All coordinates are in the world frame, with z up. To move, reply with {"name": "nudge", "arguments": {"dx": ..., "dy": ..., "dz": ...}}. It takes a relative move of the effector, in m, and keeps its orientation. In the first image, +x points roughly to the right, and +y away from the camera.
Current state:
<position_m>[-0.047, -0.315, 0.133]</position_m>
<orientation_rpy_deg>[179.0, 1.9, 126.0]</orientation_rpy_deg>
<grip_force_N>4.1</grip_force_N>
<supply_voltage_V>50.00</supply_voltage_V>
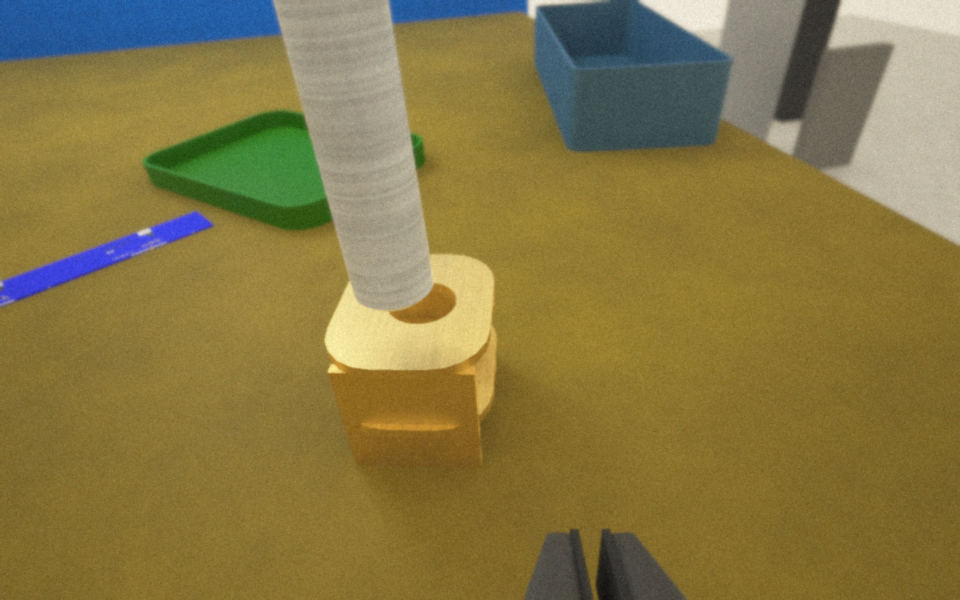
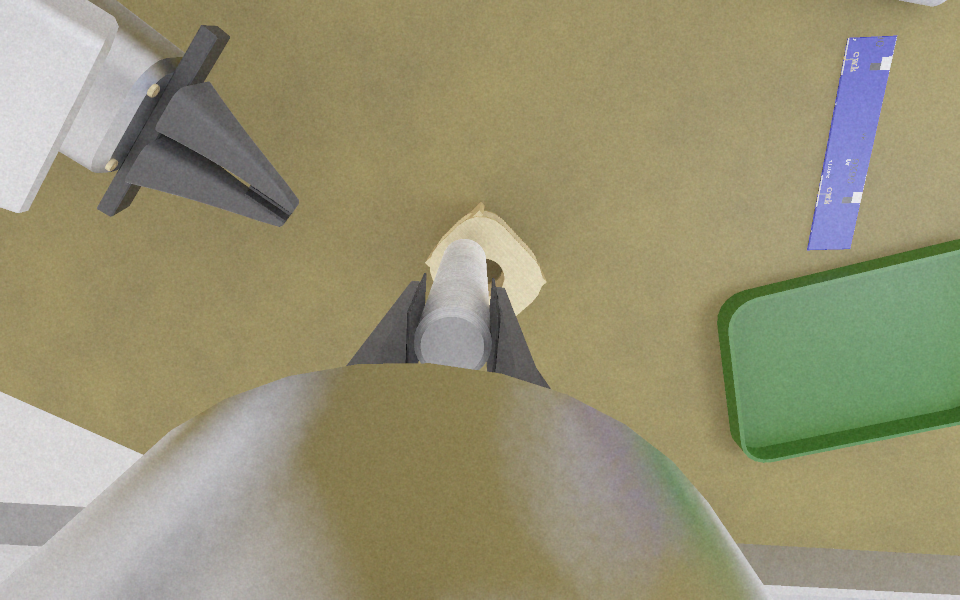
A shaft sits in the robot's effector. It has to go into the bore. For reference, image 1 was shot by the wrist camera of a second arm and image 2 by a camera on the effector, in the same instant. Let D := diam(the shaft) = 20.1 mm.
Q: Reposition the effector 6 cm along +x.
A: {"name": "nudge", "arguments": {"dx": 0.060, "dy": 0.000, "dz": 0.000}}

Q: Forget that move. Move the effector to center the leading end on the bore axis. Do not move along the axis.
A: {"name": "nudge", "arguments": {"dx": 0.004, "dy": 0.016, "dz": 0.000}}
